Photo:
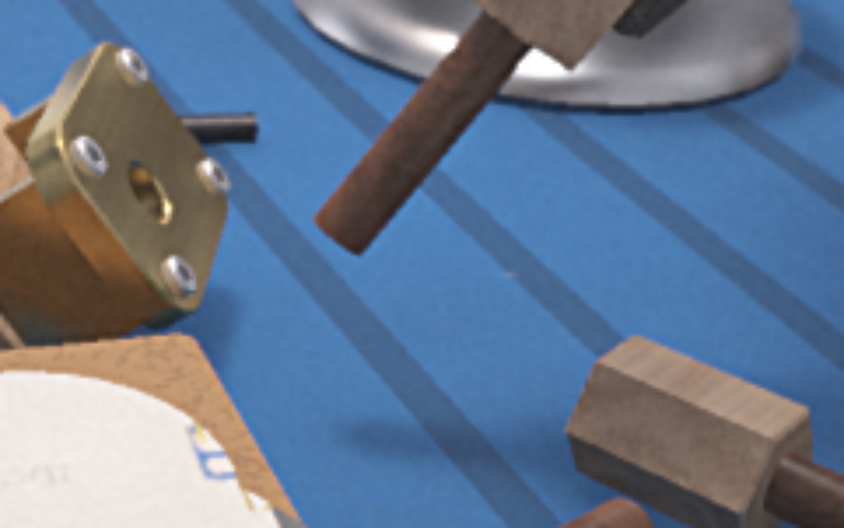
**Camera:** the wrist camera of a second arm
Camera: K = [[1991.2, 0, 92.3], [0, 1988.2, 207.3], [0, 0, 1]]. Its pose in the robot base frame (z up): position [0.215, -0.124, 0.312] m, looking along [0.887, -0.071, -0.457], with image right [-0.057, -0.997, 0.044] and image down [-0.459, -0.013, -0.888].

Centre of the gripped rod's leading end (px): [337, 236]
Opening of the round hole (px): [148, 191]
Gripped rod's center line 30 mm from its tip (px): [491, 50]
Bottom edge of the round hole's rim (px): [164, 219]
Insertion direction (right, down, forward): [-0.78, 0.46, 0.41]
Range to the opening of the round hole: 26.1 cm
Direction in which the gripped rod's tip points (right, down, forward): [-0.59, 0.76, 0.27]

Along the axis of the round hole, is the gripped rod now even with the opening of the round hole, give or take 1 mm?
No
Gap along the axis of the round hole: 20 mm
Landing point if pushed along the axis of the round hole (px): [208, 307]

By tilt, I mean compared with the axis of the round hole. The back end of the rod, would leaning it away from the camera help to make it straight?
No

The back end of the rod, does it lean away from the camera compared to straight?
Yes

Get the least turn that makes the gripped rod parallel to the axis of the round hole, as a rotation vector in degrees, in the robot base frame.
[15, -13, -10]

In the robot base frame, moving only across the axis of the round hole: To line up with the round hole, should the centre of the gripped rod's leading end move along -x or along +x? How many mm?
+x, 10 mm

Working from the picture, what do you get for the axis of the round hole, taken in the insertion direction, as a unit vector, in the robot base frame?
[0.20, 0.75, -0.64]
